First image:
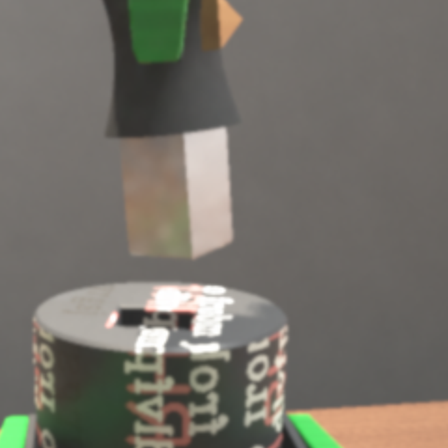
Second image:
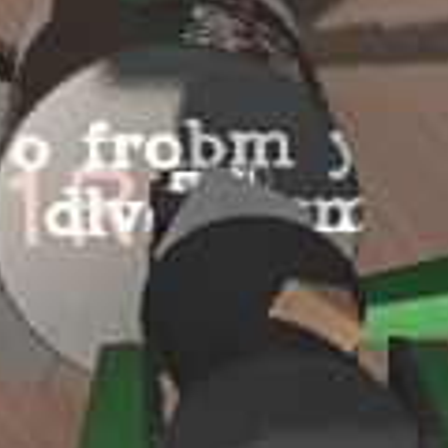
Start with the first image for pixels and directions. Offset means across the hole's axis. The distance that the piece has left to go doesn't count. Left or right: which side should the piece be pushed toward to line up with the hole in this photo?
left
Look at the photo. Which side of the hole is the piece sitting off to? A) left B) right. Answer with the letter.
B
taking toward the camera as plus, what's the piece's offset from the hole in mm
+2 mm
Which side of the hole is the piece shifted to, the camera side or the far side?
The camera side, 2 mm.
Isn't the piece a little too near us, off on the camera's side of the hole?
Yes
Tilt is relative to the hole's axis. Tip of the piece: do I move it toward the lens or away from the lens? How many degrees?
Toward the lens, 2.0°
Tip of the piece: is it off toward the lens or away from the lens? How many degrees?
Away from the lens, 2.0°
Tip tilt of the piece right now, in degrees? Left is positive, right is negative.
-5.1°
